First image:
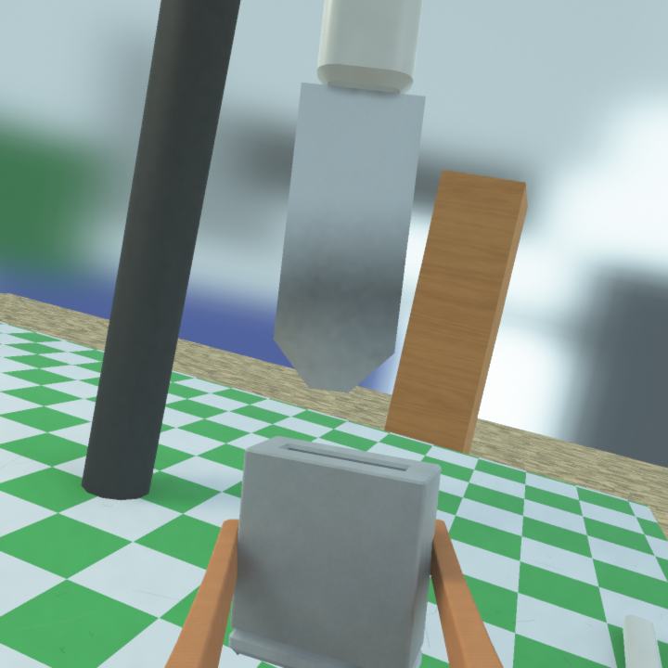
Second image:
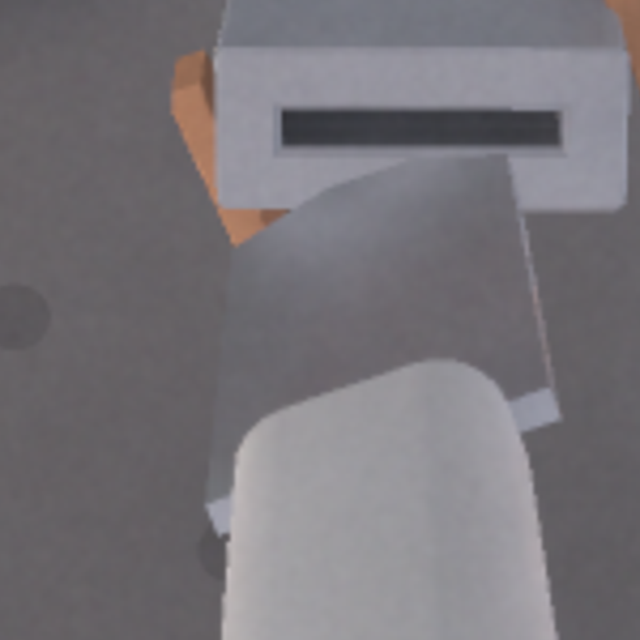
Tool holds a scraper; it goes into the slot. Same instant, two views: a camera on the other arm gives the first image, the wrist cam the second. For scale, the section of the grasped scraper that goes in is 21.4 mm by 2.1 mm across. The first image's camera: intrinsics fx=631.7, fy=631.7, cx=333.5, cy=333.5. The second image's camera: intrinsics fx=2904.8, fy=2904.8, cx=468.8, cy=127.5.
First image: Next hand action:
Twist the scraper 20 degrees clockwise, as seen from its back end. Move the scraper 3.7 mm to the right and 1.0 mm nearer to the camera. Then slide it straight in.
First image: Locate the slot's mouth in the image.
[343, 456]
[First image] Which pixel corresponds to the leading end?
[328, 390]
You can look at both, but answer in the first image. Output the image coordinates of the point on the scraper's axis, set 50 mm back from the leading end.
[361, 105]
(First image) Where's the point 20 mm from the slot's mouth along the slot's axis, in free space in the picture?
[353, 344]
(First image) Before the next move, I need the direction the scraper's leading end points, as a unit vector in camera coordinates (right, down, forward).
[-0.11, 0.99, 0.06]
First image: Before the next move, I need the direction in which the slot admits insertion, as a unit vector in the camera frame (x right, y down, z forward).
[-0.09, 0.99, 0.06]
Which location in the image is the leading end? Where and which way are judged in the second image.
[372, 179]
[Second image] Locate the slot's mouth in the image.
[421, 131]
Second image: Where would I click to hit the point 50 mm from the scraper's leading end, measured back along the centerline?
[382, 445]
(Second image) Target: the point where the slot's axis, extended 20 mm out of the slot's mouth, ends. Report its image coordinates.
[422, 213]
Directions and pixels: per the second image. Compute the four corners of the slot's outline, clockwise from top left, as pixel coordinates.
[280, 111], [563, 112], [562, 150], [280, 149]
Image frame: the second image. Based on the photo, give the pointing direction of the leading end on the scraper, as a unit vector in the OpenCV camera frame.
[-0.04, -0.30, 0.95]
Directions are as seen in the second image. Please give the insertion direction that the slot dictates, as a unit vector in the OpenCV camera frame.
[-0.02, -0.30, 0.95]
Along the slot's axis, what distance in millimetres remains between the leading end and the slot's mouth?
11.4 mm
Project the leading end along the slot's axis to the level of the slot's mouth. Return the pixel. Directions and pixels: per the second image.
[374, 134]
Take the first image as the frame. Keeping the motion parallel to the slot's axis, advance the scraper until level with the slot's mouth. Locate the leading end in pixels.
[323, 453]
